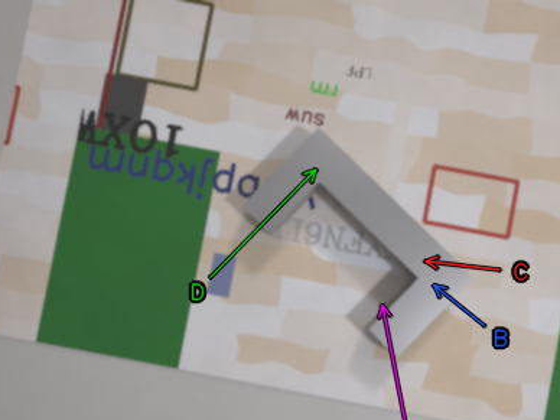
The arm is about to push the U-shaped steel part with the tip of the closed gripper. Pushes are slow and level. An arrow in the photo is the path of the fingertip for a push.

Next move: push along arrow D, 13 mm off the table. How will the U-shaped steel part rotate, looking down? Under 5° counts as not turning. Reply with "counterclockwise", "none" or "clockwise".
clockwise
